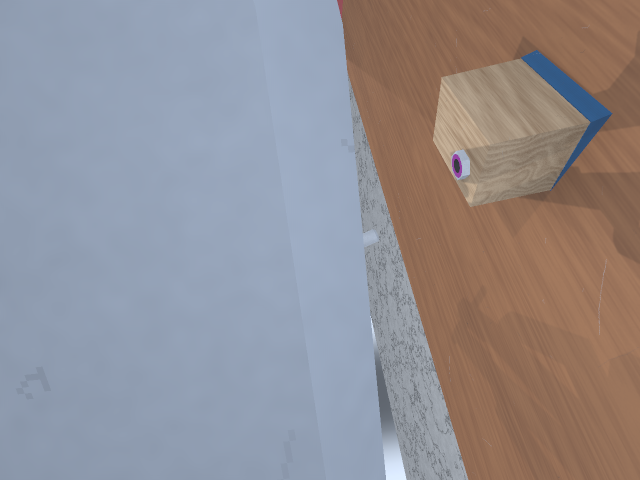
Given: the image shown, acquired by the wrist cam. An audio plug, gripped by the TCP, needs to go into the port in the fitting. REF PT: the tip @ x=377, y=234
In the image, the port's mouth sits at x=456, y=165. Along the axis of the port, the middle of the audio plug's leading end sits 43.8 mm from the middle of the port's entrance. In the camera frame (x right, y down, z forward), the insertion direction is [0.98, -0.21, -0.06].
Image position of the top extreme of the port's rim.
x=455, y=158
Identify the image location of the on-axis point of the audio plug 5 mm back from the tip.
x=367, y=238
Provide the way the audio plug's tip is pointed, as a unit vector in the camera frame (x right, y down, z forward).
[0.90, -0.41, -0.12]
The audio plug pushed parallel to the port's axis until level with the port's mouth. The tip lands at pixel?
x=469, y=214
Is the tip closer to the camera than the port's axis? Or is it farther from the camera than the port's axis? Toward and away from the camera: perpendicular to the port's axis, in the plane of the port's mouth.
Closer
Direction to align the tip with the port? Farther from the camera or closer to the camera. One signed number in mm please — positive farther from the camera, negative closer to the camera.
+3.6
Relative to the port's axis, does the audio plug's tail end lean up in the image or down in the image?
Down
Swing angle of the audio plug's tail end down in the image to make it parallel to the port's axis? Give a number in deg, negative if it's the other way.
-12
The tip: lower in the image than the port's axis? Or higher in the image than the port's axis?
Lower
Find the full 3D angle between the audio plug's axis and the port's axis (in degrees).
13°
